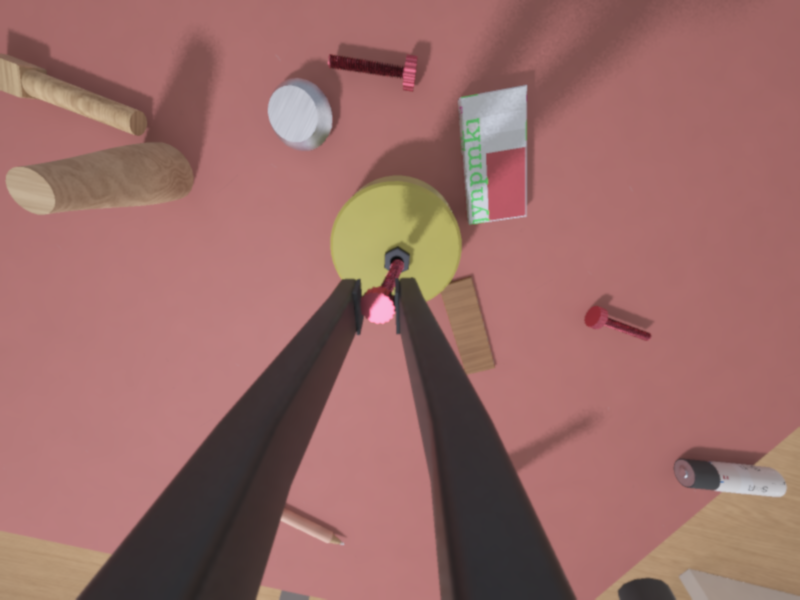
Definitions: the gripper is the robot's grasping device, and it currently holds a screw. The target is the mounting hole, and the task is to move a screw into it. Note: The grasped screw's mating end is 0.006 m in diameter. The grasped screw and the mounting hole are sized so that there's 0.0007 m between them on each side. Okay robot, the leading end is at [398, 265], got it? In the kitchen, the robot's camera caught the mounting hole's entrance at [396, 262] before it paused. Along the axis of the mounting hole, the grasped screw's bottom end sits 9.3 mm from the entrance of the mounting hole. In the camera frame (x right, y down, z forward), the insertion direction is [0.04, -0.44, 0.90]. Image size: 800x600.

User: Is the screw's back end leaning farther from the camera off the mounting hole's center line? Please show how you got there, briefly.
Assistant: If it were straight, the screw would be seen about 20° from end-on
It's seen about 27° from end-on
Its back end leans 27 - 20 = 7° farther from the camera, so its leading end points closer to the camera
So: yes
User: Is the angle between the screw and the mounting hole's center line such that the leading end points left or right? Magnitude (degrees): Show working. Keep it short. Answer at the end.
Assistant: Leading end at [398, 265]
30 mm back along its center line: [383, 294]
If it were straight, that would be at [395, 289]
The difference has a component of 10.8 px left
At about 2.39 px/mm, that's 10.8 / 2.39 = 4.5 mm
Its back end leans asin(4.5 / 30) = 9° that way, so its leading end points right
So: right, 9°
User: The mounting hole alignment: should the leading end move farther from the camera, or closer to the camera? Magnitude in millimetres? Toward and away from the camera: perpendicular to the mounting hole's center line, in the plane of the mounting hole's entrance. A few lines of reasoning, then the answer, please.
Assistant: Leading end at [398, 265], mounting hole at [396, 262]
Gap along the axis ≈ 9.3 mm
Pushed straight in, it lands at [399, 258]
Its miss has a component of 3.6 px closer to the camera
Scale that way ≈ 1.82 px/mm
Offset = 3.6 / 1.82 = 2.0 mm
So: farther, 2.0 mm
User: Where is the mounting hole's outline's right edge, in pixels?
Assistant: [403, 263]
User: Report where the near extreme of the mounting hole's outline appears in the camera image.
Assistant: [397, 255]
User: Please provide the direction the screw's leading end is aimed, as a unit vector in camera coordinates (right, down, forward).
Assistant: [0.20, -0.50, 0.84]
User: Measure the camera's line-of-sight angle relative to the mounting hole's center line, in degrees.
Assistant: 20°
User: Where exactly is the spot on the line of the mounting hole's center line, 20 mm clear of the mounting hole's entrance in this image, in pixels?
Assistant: [394, 276]
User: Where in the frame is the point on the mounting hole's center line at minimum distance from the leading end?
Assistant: [395, 268]
